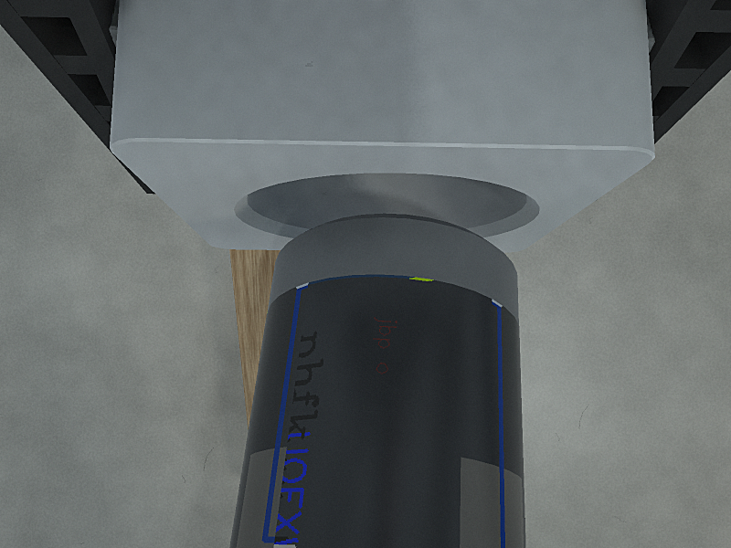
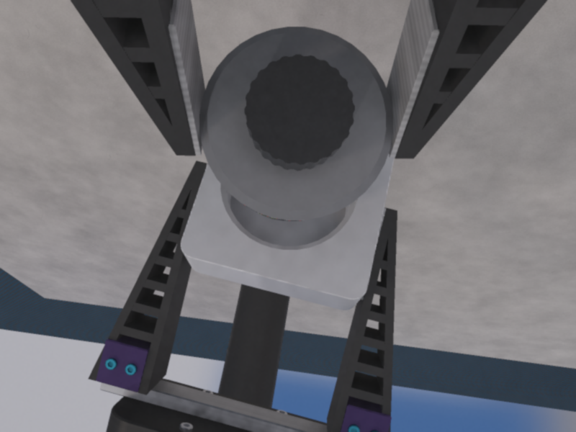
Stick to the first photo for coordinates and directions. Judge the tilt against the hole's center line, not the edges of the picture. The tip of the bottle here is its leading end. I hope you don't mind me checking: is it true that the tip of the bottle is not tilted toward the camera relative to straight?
Yes
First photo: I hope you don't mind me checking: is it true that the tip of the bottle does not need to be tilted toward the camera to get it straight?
No
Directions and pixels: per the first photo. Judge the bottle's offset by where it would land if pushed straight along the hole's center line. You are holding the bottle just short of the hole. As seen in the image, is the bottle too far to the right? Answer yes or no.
Yes
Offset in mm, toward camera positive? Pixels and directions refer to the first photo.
-4.2 mm
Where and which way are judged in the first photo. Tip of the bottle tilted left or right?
Right
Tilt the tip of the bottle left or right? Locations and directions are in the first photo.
Left
